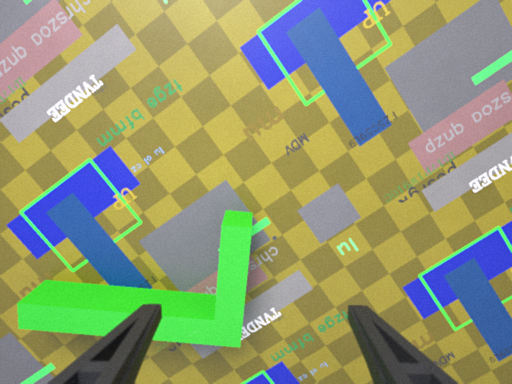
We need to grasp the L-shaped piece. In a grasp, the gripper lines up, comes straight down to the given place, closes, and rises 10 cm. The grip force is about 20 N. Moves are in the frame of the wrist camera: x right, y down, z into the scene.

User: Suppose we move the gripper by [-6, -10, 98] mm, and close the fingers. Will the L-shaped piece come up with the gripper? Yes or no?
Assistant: Yes

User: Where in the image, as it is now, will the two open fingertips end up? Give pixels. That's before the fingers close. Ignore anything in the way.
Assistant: [196, 232] and [290, 233]

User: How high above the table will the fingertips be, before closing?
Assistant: 11 mm

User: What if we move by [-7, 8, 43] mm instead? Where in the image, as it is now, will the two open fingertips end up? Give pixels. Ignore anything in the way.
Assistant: [172, 296] and [301, 297]

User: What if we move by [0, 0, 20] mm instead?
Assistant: [178, 290] and [332, 291]
